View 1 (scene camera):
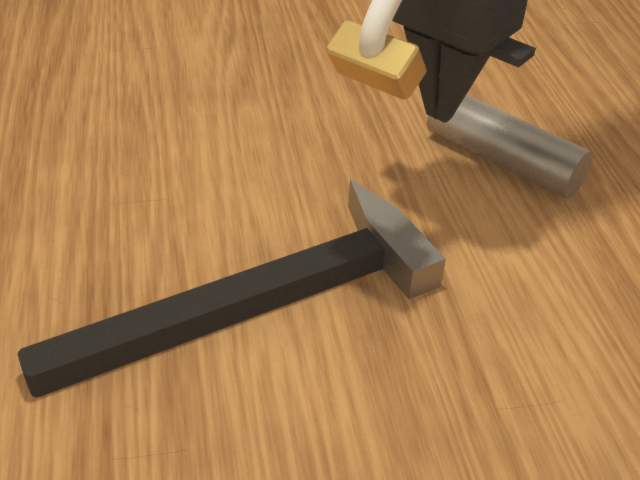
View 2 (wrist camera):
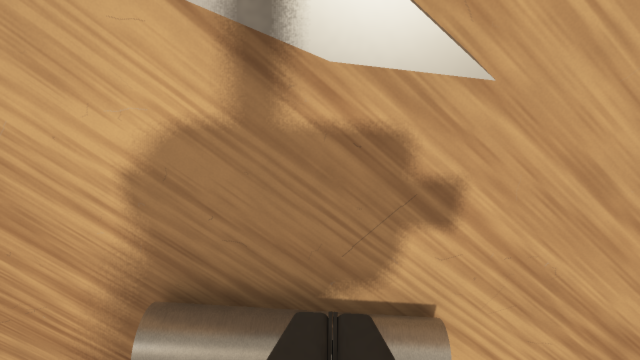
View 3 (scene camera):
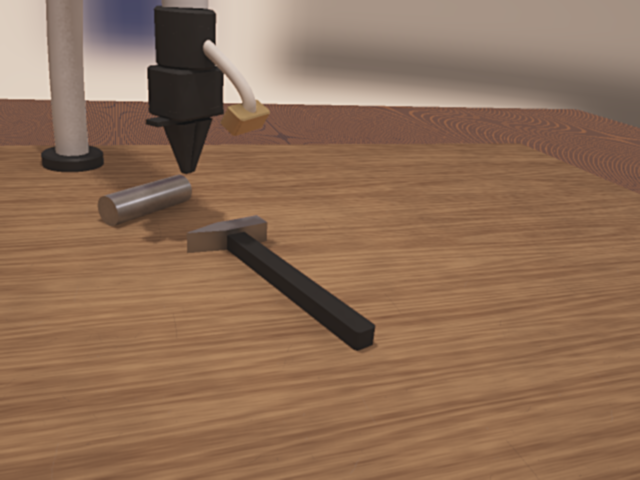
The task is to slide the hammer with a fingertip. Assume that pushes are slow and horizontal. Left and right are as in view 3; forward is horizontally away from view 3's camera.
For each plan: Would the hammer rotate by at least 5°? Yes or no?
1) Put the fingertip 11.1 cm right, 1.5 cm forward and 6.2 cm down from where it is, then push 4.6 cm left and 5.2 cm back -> No
